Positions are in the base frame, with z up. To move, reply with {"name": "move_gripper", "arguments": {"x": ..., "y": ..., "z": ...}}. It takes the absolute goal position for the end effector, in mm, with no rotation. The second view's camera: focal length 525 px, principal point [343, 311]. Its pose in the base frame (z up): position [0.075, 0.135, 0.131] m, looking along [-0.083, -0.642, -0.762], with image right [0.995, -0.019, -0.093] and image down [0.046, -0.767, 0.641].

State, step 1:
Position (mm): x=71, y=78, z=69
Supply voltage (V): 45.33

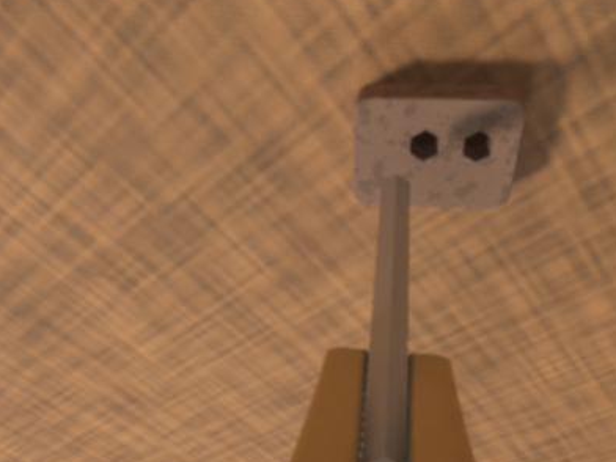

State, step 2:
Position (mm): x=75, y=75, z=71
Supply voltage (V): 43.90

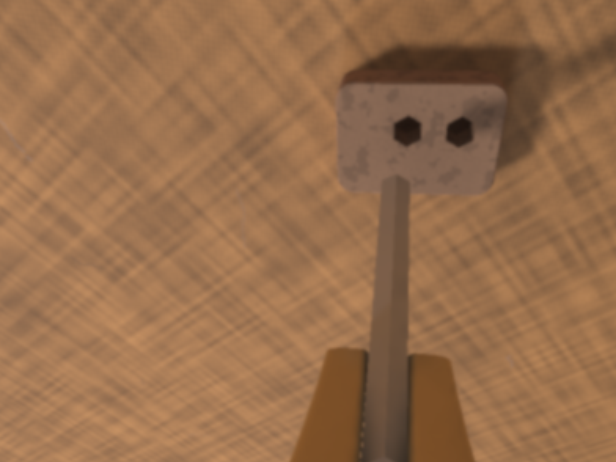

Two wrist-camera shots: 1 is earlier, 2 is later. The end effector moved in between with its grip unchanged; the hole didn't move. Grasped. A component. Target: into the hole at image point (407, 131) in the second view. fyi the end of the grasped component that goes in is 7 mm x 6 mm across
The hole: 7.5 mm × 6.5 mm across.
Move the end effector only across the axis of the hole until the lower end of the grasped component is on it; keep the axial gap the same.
{"name": "move_gripper", "arguments": {"x": 77, "y": 81, "z": 71}}
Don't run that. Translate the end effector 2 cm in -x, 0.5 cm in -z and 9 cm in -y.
{"name": "move_gripper", "arguments": {"x": 55, "y": -15, "z": 66}}
